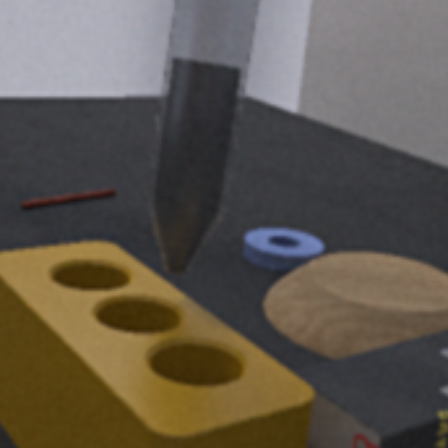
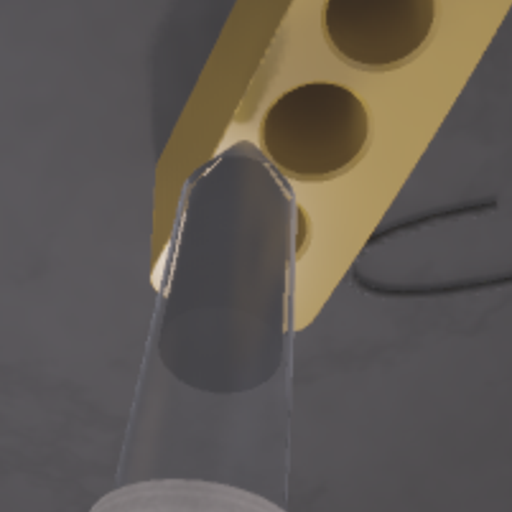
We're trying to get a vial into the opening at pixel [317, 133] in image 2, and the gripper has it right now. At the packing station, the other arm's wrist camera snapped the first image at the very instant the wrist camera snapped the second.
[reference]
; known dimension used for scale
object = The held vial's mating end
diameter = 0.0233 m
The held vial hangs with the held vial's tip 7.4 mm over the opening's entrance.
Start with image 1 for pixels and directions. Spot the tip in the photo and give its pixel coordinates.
[175, 273]
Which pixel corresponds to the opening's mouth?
[139, 313]
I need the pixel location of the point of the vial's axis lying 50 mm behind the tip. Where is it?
[200, 107]
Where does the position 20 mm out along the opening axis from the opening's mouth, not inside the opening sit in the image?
[143, 247]
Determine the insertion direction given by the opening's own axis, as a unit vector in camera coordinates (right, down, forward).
[-0.10, 0.93, 0.35]
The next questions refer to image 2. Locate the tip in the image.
[244, 151]
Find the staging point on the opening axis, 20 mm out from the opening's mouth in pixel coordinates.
[330, 180]
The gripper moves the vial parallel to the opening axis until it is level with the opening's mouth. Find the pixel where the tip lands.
[242, 134]
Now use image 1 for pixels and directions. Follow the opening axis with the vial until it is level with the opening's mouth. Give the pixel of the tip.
[173, 296]
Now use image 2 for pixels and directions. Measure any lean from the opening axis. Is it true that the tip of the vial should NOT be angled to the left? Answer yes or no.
no
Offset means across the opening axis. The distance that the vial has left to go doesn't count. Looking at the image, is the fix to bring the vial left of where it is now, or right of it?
The fix is to bring it right.
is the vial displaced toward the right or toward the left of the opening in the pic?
toward the left
